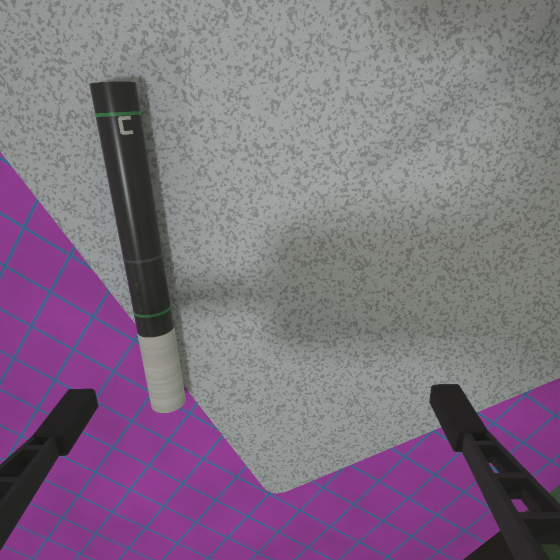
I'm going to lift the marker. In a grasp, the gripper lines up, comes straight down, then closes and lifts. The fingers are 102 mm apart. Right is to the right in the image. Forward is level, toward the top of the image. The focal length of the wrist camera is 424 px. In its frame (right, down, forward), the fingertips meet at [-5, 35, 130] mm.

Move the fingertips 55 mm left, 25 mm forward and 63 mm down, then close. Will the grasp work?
Yes

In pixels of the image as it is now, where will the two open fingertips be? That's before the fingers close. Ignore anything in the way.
[20, 255] and [259, 250]

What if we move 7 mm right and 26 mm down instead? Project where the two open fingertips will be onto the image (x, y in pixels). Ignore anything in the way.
[145, 353] and [427, 349]
